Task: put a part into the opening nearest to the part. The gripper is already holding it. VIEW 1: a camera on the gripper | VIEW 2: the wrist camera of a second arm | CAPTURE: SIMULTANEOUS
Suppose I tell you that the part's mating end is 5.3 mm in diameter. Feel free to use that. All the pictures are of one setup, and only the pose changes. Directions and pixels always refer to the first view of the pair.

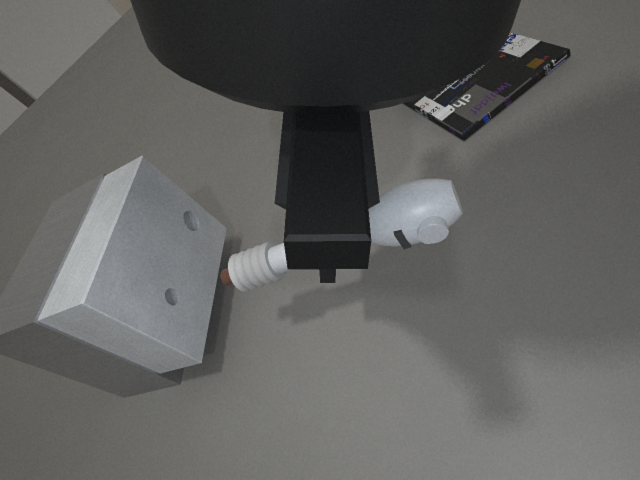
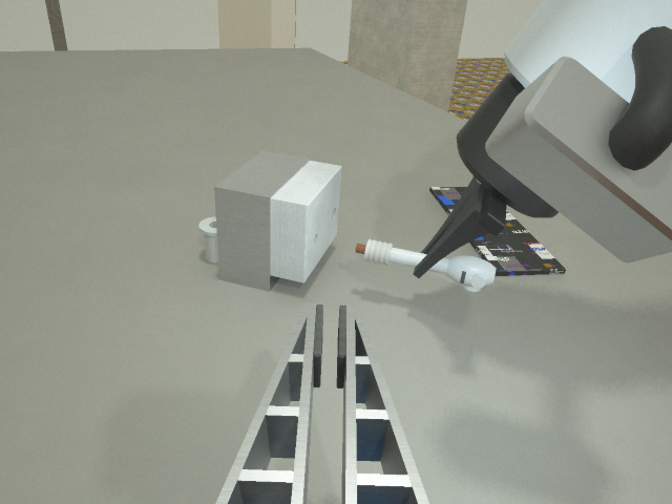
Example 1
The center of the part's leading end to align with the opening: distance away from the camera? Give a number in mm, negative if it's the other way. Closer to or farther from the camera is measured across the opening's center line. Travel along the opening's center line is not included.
0.0
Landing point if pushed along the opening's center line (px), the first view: (171, 296)
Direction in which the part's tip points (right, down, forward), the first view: [-0.87, 0.31, 0.39]
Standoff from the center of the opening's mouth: 23.2 mm

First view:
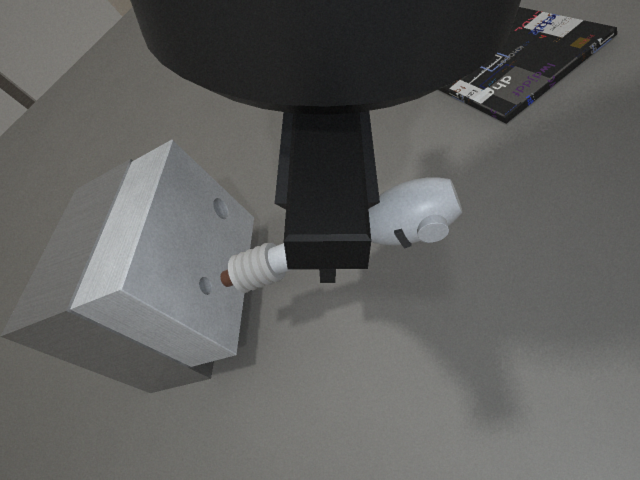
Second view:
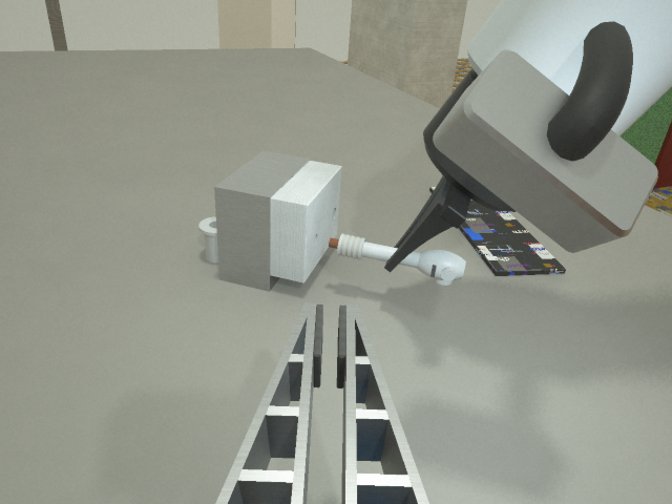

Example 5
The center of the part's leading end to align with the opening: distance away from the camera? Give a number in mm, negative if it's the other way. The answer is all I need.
+0.2
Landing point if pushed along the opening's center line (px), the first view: (205, 286)
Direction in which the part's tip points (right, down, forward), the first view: [-0.87, 0.32, 0.38]
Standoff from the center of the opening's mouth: 8.2 mm

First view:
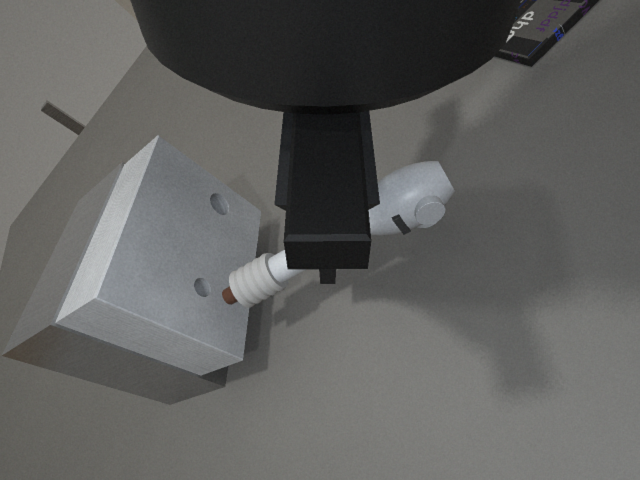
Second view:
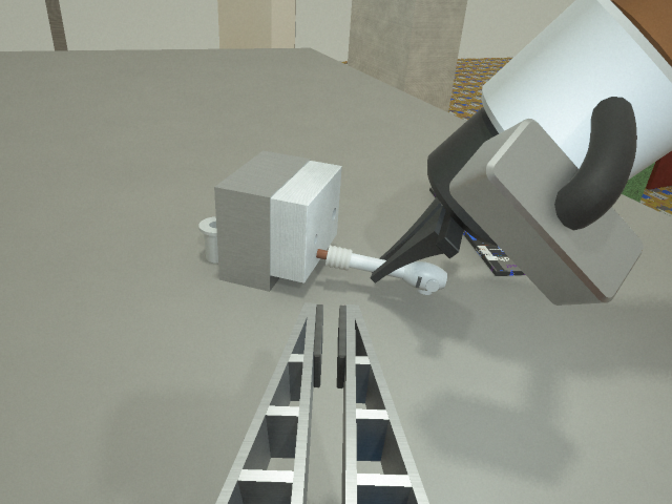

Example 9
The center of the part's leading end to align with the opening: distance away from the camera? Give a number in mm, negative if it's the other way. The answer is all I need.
-6.4
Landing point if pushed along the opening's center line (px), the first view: (225, 298)
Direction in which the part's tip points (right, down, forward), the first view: [-0.83, 0.46, 0.32]
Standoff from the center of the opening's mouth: 1.0 mm

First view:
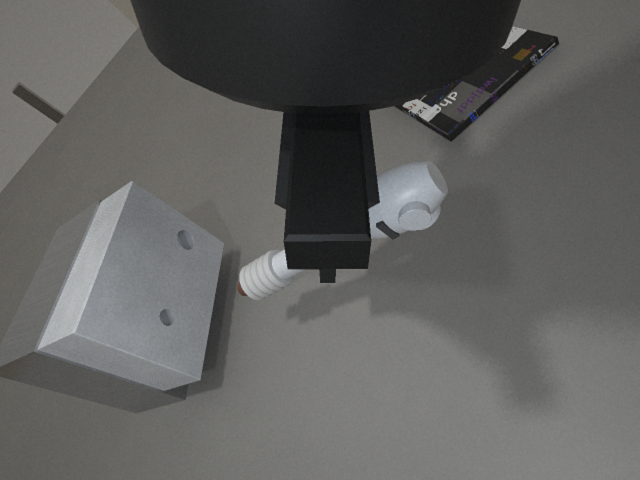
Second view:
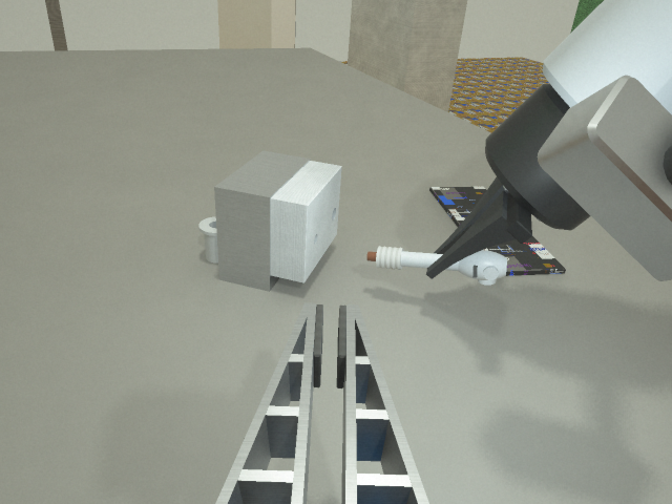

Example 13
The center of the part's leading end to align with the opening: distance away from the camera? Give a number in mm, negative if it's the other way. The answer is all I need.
-7.4
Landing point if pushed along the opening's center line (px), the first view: (183, 313)
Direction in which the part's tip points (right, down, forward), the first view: [-0.72, 0.42, 0.55]
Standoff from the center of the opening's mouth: 29.1 mm

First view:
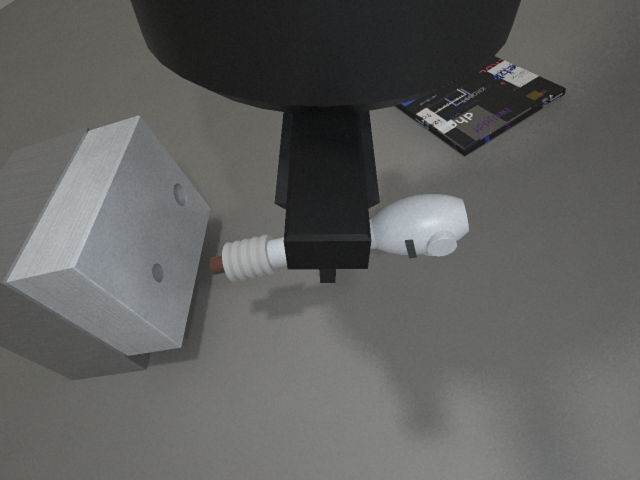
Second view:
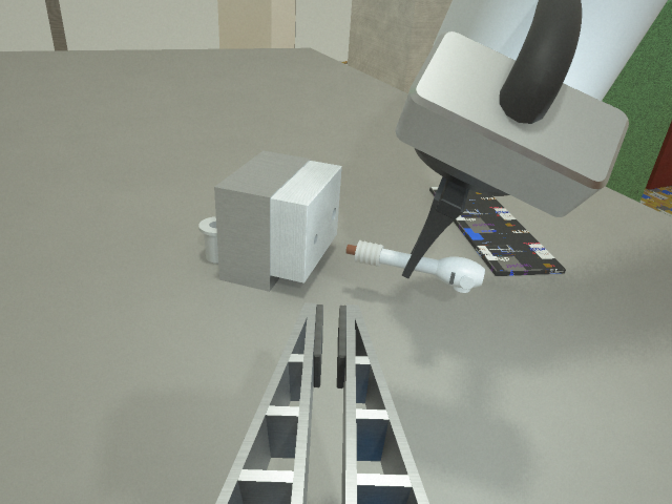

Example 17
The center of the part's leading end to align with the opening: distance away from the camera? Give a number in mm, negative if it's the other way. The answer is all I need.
-1.1
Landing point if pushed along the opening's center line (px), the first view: (161, 276)
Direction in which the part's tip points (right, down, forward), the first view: [-0.95, 0.19, 0.23]
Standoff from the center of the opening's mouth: 18.1 mm
